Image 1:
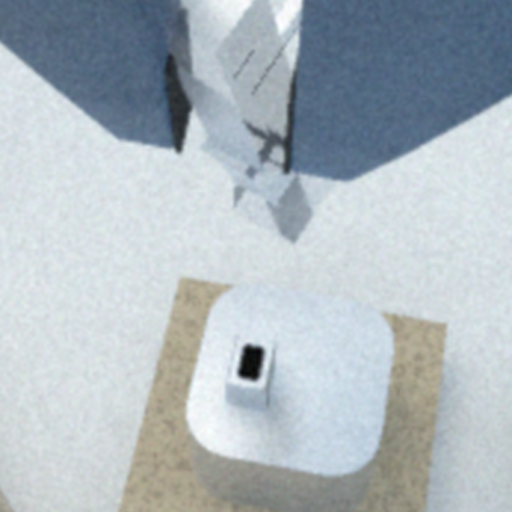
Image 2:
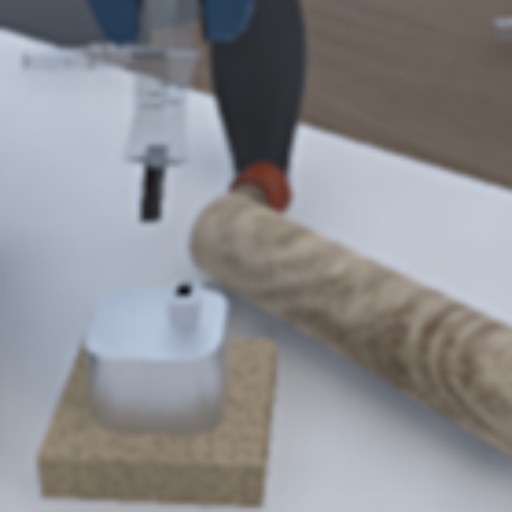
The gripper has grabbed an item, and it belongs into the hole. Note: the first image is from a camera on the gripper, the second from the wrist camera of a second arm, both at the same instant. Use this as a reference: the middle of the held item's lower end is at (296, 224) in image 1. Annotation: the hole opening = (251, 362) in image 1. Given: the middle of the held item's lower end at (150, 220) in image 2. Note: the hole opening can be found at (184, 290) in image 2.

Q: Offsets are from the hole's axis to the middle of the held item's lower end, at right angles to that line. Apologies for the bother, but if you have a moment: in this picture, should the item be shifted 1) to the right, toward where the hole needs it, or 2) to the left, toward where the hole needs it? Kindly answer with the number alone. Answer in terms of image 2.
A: 1
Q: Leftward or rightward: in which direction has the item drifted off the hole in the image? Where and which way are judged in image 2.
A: Leftward
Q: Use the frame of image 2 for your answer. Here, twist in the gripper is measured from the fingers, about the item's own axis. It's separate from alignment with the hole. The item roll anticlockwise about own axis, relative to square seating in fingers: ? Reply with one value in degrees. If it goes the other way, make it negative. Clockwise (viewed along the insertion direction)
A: -22
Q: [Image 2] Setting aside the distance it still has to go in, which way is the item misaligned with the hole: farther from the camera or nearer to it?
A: Nearer
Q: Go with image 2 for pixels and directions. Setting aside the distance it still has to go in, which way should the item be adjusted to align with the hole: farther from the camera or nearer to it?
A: Farther
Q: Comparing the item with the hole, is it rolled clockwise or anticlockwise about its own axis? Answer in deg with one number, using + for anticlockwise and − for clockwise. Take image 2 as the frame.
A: -23
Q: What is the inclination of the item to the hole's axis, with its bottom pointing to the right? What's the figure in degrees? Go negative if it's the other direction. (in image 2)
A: -9
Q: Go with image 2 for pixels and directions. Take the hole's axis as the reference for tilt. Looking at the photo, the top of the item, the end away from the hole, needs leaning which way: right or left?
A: left
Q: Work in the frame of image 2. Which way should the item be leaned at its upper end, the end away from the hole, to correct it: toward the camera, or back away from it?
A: Toward the camera
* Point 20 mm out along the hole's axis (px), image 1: (252, 296)
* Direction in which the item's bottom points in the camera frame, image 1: [0.16, 0.37, 0.91]
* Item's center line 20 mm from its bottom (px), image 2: (158, 121)
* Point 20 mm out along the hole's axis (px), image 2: (178, 206)
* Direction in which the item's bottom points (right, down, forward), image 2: [-0.09, 0.98, 0.17]
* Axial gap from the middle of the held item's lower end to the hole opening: 22.1 mm
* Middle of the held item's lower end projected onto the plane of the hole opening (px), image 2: (157, 316)
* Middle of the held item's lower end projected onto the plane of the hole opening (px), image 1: (291, 301)
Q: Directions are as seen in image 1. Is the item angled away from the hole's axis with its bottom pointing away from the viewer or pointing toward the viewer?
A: Away
